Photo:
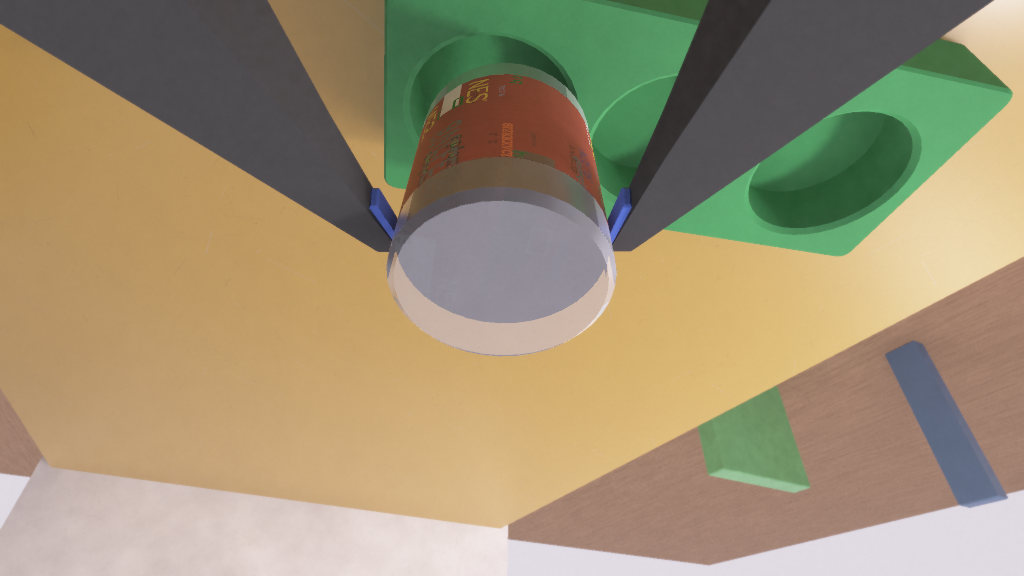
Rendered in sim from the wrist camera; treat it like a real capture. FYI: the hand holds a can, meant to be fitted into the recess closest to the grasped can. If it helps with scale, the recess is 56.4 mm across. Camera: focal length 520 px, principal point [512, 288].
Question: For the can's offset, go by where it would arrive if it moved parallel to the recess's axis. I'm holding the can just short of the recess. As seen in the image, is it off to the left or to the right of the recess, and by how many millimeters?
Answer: To the right, 5 mm
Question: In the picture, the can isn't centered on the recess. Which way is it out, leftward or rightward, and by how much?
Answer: Rightward, 5 mm
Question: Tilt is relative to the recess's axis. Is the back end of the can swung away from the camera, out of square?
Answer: No
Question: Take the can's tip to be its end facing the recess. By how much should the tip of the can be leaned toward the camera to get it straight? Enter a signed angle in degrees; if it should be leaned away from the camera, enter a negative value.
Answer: 8°
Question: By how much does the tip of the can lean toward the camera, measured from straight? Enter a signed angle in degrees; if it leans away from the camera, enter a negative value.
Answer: -8°
